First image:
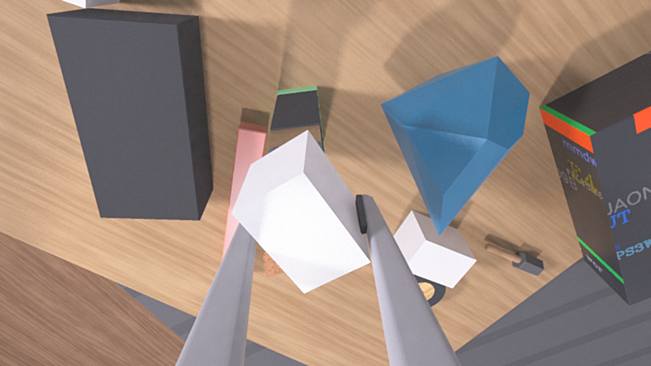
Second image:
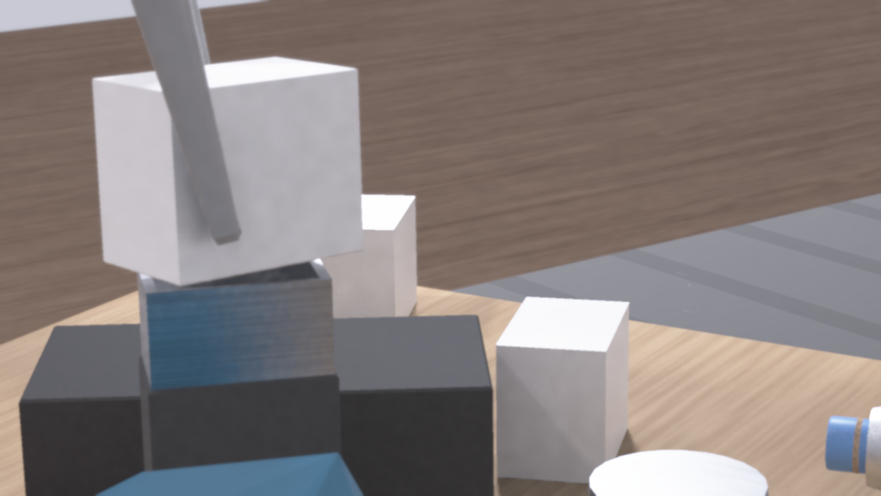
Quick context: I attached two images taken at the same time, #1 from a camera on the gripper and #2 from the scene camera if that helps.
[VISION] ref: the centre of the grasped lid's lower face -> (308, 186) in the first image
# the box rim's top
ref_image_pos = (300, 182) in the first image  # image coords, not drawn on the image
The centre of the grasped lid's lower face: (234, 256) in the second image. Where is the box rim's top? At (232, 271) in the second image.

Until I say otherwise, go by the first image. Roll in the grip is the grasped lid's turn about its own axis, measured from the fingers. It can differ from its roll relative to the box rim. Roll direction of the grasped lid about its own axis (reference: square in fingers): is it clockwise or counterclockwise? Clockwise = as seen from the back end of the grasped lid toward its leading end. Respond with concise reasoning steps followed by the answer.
Across its leading end, its midline runs from (281, 201) to (336, 170)
Square in the fingers, that would run from (274, 186) to (341, 185)
So it's rolled about 32° counterclockwise
Answer: Counterclockwise

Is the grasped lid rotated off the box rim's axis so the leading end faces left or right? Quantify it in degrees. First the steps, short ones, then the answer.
Leading end at (308, 186)
30 mm back along its center line: (304, 234)
If it were straight, that would be at (309, 234)
The difference has a component of 5.2 px left
At about 3.27 px/mm, that's 5.2 / 3.27 = 1.6 mm
Its back end leans asin(1.6 / 30) = 3° that way, so its leading end points right
Answer: Right, 3°

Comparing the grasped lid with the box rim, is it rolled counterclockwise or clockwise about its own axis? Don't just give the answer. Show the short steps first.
Across its leading end, its midline runs from (281, 201) to (336, 170)
Matched to the box rim, that would run from (275, 189) to (341, 182)
So it's rolled about 26° counterclockwise
Answer: Counterclockwise

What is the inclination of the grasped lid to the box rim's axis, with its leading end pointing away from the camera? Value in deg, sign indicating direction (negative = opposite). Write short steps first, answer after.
Leading end at (308, 186)
30 mm back along its center line: (304, 234)
If it were straight, that would be at (309, 234)
The difference has a component of 0.4 px away from the camera
At about 2.64 px/mm, that's 0.4 / 2.64 = 0.2 mm
Its back end leans asin(0.2 / 30) = 0° that way
Answer: 0

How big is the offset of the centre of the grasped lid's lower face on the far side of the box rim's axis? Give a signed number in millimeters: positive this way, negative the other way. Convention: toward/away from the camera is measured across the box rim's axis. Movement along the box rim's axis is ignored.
-0.5
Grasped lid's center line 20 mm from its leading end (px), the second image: (229, 143)
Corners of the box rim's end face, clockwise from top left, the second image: (136, 263), (313, 250), (332, 279), (145, 293)
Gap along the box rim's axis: 3.3 mm
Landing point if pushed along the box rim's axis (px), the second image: (235, 275)
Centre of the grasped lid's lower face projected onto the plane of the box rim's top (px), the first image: (308, 181)

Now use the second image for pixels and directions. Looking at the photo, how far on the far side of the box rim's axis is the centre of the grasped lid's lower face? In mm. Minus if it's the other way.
-2.7

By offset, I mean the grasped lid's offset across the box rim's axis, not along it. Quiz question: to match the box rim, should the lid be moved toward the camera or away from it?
Away from it
